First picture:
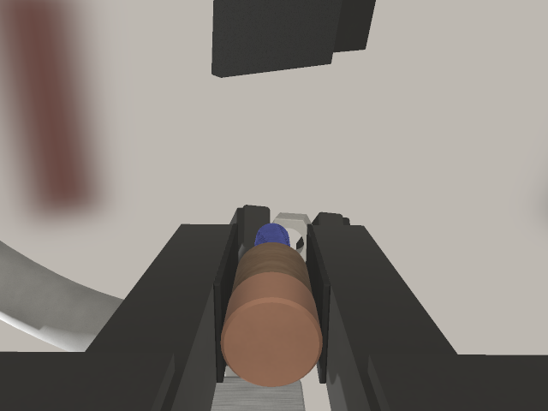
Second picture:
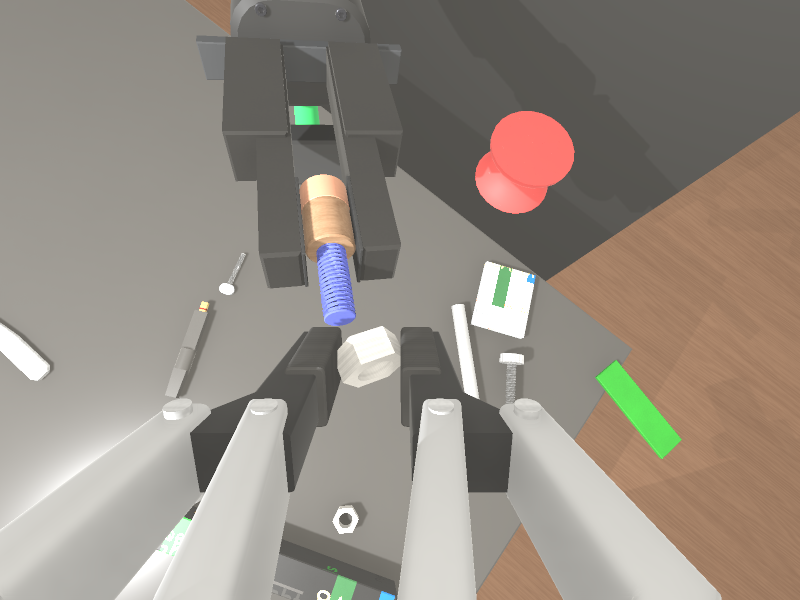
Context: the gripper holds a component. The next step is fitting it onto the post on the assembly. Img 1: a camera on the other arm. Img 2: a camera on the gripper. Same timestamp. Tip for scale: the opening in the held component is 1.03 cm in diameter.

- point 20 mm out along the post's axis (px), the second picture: (348, 382)
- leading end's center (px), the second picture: (364, 344)
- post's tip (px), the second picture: (340, 318)
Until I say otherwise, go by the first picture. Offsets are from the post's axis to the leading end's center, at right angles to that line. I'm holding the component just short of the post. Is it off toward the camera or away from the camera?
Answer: It's off away from the camera.
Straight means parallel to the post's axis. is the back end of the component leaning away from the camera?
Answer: yes
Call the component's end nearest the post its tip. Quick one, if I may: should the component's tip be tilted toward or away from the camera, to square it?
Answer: Away
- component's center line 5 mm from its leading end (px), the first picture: (290, 238)
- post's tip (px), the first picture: (272, 238)
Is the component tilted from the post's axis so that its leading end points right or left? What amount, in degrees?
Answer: left, 12.4 deg
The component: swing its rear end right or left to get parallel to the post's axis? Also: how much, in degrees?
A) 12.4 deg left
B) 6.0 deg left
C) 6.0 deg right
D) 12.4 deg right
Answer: A
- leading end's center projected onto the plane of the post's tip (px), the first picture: (289, 256)
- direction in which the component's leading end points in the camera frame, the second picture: [-0.40, -0.80, 0.45]
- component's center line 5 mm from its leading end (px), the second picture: (370, 359)
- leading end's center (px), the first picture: (288, 243)
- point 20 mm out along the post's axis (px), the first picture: (272, 219)
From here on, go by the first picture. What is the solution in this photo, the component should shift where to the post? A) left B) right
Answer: A
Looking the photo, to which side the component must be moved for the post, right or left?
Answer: Left
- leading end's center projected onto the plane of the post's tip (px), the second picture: (358, 307)
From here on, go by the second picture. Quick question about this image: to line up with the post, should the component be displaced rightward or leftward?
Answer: It should be displaced leftward.
